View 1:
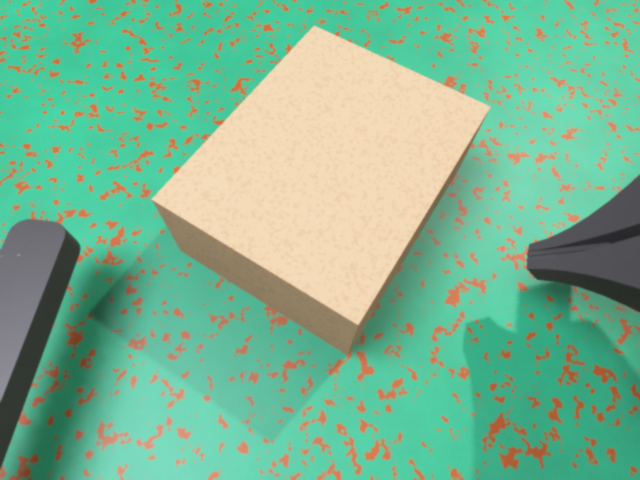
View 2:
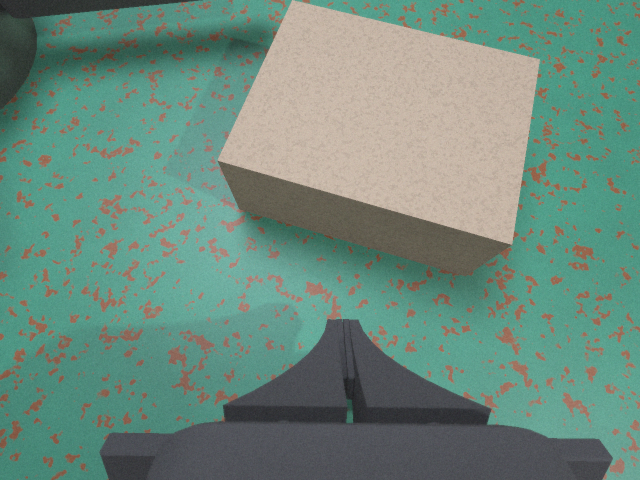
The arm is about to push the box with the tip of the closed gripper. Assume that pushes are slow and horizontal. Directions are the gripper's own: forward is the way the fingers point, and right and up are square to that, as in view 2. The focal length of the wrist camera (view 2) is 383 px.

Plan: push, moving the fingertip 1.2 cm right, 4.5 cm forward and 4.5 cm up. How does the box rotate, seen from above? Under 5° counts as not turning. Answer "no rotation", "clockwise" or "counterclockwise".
no rotation

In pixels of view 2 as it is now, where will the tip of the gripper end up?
(368, 184)

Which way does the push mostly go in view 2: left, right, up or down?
up

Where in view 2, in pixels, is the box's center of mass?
(379, 139)
